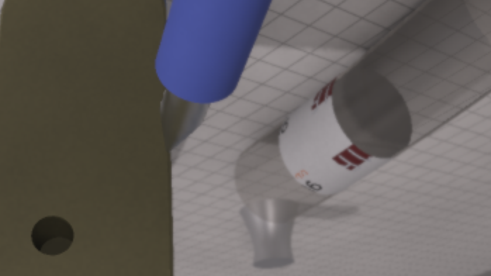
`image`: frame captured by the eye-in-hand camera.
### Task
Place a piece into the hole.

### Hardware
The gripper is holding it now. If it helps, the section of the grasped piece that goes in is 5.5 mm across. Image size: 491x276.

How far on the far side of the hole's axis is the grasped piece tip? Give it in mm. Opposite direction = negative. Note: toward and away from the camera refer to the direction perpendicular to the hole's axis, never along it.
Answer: 6
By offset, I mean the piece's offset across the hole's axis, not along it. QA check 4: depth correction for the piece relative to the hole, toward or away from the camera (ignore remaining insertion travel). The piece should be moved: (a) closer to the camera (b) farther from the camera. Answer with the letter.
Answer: a
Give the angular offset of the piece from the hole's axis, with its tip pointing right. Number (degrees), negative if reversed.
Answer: -11
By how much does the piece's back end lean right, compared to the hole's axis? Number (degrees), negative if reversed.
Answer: 11
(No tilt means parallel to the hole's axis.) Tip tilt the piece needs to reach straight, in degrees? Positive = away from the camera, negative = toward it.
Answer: +8°
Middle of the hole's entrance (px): (52, 235)
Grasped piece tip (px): (168, 149)
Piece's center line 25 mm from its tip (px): (216, 15)
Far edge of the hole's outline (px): (51, 215)
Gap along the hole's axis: 12 mm
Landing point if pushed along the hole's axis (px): (165, 184)
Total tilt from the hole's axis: 14 degrees
